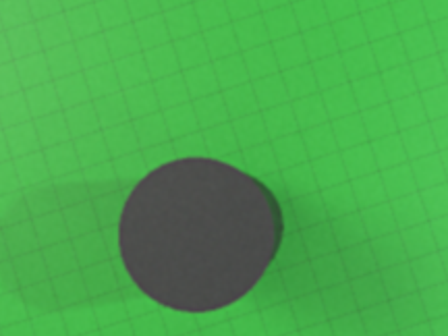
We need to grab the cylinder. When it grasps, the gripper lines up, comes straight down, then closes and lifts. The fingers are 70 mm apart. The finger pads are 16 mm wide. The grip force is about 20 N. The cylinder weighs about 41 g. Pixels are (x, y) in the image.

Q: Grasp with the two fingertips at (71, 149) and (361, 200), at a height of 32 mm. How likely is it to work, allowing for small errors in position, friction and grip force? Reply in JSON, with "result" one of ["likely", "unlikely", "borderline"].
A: {"result": "borderline"}
